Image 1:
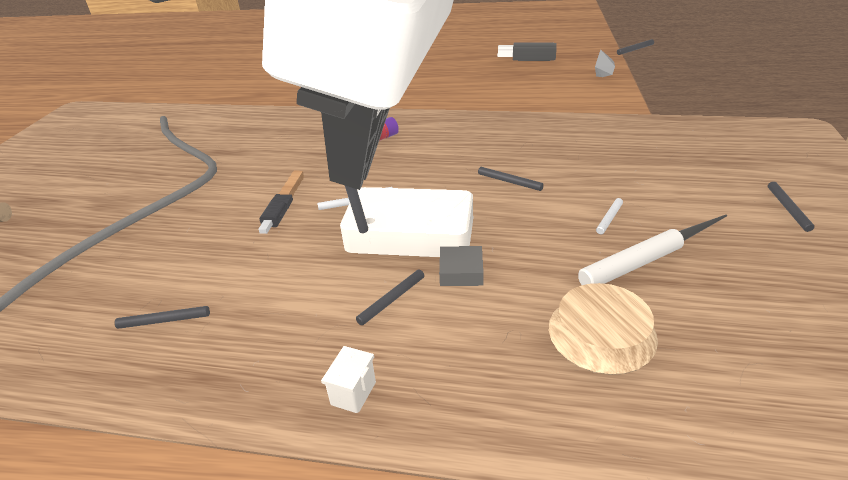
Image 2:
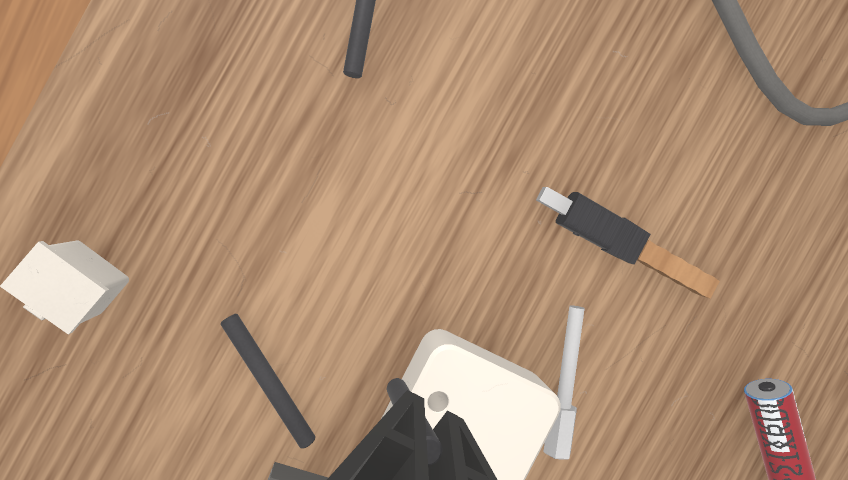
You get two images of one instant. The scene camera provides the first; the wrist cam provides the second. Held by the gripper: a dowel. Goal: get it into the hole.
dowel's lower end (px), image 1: (363, 230)
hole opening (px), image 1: (369, 220)
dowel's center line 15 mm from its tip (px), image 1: (357, 208)
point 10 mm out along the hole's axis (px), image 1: (367, 206)
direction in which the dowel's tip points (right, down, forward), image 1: [0.18, 0.79, 0.59]
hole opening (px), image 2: (438, 402)
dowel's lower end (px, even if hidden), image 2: (396, 387)
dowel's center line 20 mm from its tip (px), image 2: (407, 409)
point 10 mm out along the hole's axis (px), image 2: (444, 416)
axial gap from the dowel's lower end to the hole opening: 2.9 mm
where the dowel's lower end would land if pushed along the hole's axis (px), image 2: (395, 383)
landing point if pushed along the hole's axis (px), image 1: (364, 234)
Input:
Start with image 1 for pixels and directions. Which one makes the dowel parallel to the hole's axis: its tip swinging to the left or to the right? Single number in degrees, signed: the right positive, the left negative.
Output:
-7
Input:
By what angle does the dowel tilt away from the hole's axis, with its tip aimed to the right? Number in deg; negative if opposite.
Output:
7
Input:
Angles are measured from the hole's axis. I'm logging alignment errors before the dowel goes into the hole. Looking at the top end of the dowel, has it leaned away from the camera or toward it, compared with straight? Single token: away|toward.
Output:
away
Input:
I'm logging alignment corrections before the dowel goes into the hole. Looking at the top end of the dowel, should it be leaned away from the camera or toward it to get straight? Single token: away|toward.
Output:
toward
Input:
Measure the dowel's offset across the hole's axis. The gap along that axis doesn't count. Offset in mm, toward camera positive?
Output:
13.4 mm
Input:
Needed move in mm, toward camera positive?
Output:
-13.4 mm
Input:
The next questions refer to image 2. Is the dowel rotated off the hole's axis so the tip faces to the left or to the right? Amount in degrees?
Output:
4 degrees left
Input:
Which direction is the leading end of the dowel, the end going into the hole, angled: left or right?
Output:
left
